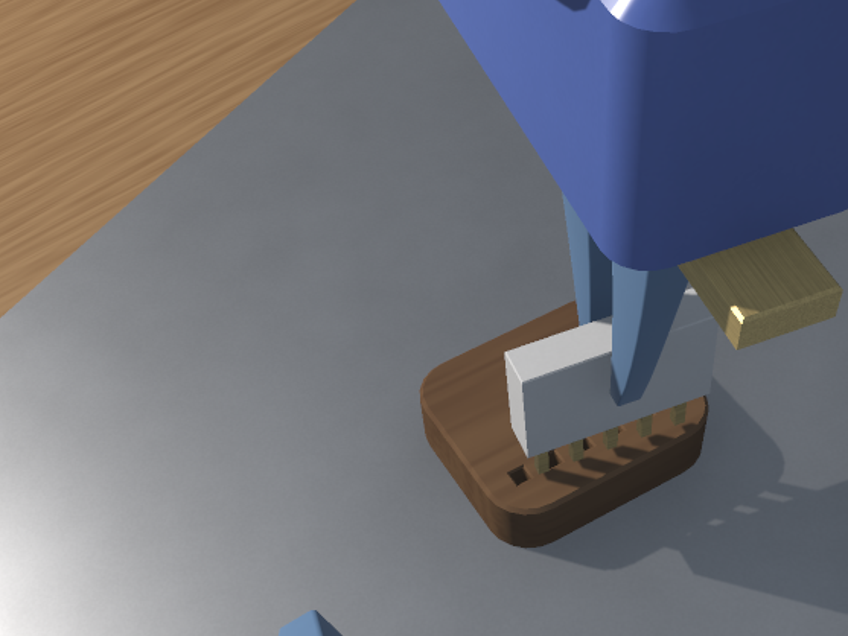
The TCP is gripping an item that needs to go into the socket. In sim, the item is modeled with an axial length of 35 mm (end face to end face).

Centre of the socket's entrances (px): (582, 443)
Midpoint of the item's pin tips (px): (610, 444)
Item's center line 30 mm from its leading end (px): (611, 349)
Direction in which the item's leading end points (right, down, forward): [0.09, 0.58, 0.81]
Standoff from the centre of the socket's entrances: 1.7 mm
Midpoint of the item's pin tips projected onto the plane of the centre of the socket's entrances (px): (609, 448)
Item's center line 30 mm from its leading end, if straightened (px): (616, 351)

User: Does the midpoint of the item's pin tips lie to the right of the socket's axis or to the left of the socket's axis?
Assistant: Right

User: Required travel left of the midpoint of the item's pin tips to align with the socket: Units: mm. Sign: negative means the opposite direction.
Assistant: 5.9

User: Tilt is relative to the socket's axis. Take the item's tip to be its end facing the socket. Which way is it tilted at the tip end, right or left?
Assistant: right

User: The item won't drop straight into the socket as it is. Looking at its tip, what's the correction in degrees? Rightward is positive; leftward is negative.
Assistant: -1.9°

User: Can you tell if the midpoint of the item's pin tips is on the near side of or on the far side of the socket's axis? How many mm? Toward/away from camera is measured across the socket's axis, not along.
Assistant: Near side, 1.1 mm

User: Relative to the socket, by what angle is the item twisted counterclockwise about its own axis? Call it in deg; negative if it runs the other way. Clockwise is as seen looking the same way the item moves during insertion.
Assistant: -9.5
